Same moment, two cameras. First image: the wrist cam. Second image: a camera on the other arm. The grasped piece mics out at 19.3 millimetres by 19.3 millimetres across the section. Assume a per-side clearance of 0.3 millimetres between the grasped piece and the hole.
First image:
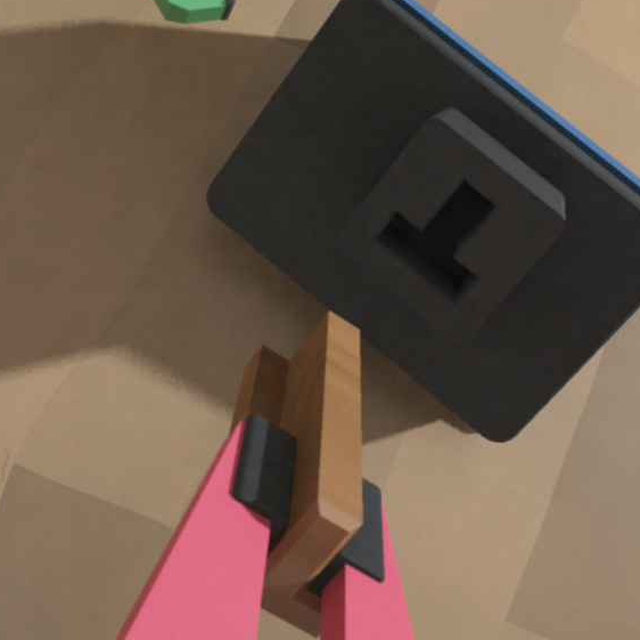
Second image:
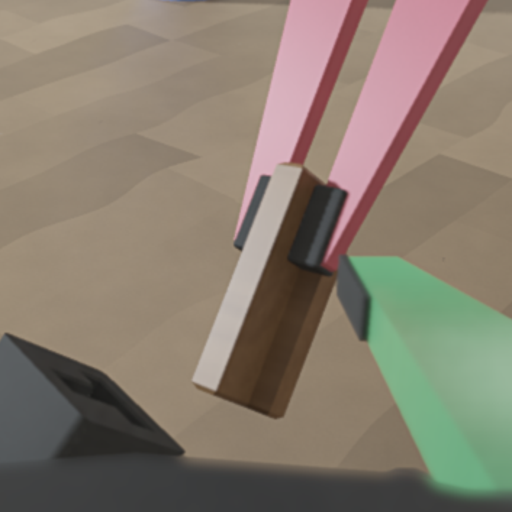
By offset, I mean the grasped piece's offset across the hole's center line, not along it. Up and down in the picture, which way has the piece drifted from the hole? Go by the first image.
Down
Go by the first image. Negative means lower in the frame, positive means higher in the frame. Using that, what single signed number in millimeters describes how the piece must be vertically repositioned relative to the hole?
+22 mm
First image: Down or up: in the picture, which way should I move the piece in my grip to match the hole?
up
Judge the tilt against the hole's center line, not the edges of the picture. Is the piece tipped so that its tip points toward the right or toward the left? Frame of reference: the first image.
Its tip points toward the left.
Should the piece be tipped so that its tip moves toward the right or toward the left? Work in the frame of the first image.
Its tip should move toward the right.
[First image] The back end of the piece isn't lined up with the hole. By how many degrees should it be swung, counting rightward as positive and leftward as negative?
-13°
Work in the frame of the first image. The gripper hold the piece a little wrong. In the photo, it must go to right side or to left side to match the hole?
Right side
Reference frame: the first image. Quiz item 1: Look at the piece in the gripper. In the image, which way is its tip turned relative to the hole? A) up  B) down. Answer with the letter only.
A
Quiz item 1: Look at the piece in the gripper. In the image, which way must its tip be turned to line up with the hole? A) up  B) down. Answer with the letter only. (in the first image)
B
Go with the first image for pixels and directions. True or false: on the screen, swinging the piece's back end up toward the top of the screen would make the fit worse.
False
